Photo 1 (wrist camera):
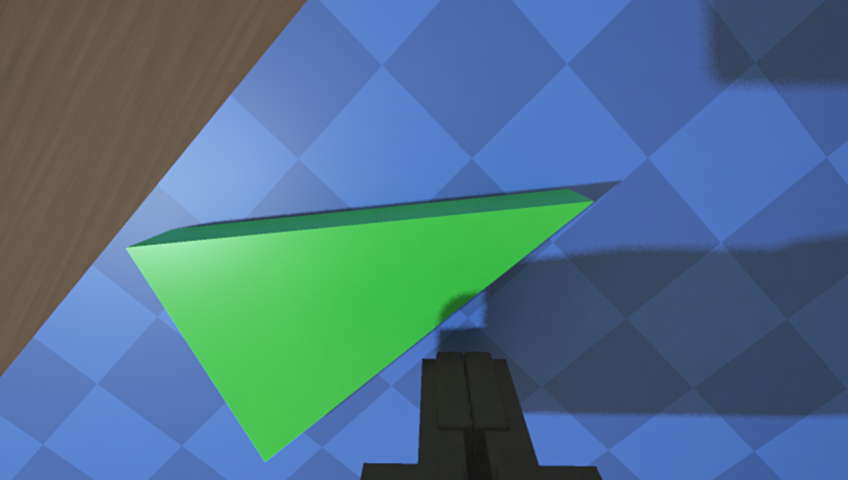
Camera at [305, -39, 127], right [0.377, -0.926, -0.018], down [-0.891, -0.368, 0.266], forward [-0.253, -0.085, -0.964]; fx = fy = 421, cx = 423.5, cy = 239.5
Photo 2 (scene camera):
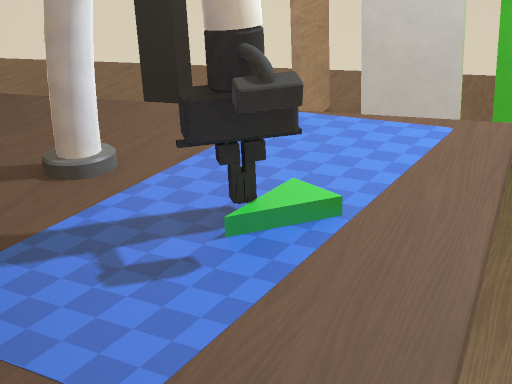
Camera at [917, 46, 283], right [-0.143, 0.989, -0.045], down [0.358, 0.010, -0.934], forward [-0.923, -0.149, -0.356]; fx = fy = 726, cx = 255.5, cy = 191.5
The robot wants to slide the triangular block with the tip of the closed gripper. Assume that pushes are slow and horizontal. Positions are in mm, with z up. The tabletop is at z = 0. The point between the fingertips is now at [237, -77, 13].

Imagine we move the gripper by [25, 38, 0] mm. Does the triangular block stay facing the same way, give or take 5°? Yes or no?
No

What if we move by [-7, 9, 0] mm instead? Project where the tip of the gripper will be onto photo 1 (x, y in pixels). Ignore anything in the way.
[427, 390]
